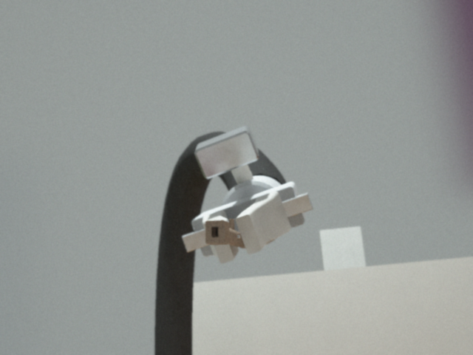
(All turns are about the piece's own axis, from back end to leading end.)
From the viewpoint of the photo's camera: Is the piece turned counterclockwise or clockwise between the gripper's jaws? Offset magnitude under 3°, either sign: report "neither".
clockwise
